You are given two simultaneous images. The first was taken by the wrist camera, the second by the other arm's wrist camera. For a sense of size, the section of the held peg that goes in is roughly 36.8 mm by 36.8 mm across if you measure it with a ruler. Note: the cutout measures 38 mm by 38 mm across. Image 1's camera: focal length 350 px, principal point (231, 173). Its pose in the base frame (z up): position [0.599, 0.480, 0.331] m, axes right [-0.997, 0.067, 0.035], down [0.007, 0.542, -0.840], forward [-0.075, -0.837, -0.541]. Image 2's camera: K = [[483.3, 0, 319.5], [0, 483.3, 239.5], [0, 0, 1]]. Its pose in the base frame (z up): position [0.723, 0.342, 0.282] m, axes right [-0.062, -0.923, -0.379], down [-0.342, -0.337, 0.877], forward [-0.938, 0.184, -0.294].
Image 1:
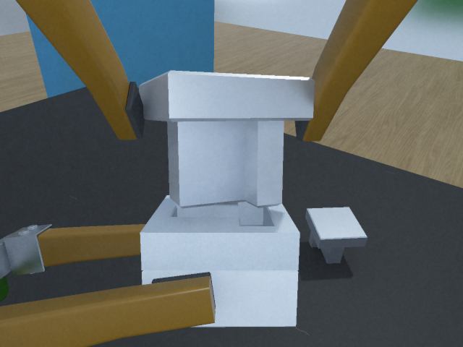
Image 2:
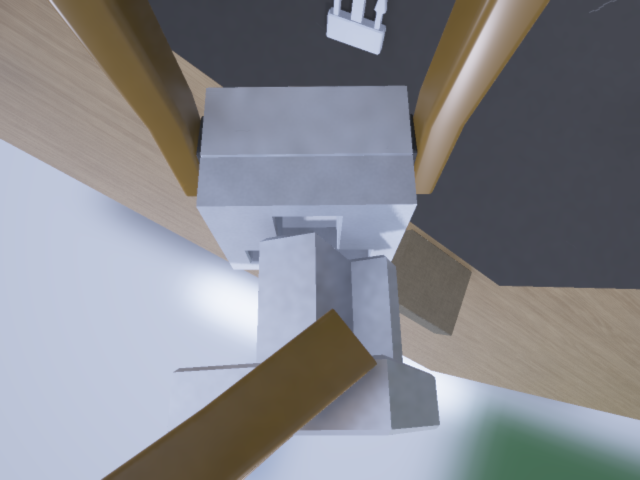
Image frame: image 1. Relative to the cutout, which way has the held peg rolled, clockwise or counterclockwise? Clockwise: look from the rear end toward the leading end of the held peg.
counterclockwise
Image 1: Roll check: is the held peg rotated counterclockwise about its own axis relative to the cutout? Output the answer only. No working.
yes
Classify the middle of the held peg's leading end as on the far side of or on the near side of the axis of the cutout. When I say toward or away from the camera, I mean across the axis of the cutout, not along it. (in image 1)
far side
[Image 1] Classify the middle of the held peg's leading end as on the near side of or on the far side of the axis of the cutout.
far side
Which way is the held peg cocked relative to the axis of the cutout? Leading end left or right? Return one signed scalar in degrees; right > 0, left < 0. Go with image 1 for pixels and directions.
0
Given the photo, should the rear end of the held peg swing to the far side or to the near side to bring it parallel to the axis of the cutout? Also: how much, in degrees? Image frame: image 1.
0°
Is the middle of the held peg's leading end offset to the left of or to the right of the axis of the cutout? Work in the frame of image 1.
left
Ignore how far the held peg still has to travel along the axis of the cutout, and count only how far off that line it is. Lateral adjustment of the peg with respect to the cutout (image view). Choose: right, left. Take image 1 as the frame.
Right
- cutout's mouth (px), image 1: (221, 210)
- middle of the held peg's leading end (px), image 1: (218, 200)
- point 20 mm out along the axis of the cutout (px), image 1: (221, 161)
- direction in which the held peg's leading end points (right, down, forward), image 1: [0.00, 0.99, 0.17]
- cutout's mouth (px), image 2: (309, 242)
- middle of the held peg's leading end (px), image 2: (315, 254)
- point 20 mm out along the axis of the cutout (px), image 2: (309, 311)
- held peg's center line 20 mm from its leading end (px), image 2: (316, 324)
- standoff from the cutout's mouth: 3.8 mm
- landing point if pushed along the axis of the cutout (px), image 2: (315, 241)
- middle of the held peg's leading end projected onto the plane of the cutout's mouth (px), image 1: (218, 209)
